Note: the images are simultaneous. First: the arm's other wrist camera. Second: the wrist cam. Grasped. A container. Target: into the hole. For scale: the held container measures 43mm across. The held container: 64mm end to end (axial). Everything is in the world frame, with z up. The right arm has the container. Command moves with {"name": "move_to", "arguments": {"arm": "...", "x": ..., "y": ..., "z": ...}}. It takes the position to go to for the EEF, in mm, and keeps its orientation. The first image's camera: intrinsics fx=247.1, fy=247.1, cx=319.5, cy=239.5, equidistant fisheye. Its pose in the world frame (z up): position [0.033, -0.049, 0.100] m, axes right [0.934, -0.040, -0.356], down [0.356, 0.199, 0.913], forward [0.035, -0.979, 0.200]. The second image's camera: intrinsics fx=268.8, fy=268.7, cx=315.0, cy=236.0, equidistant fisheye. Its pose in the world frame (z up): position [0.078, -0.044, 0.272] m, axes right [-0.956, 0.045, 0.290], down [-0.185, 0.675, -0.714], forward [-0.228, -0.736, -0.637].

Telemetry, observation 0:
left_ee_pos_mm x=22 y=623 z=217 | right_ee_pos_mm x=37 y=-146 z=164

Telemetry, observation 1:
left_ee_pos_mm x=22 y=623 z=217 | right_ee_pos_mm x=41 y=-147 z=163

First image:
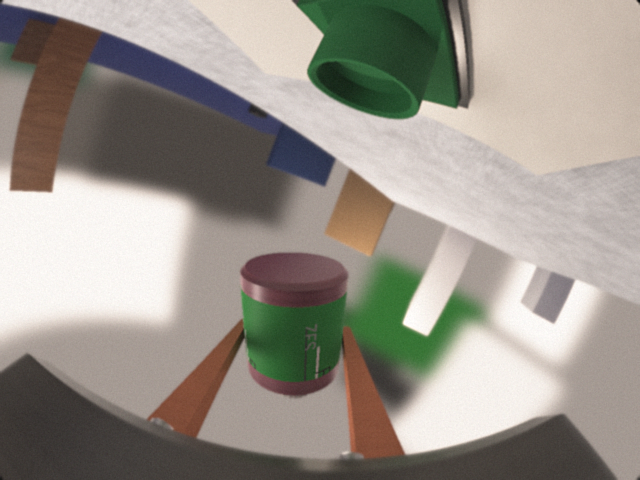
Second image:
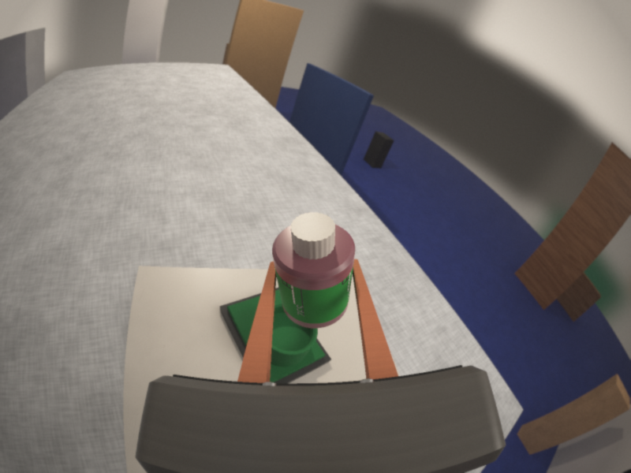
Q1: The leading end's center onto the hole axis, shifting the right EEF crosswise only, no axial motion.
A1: {"name": "move_to", "arguments": {"arm": "right", "x": 41, "y": -171, "z": 163}}
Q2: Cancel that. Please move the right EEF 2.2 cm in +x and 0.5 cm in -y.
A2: {"name": "move_to", "arguments": {"arm": "right", "x": 63, "y": -152, "z": 163}}
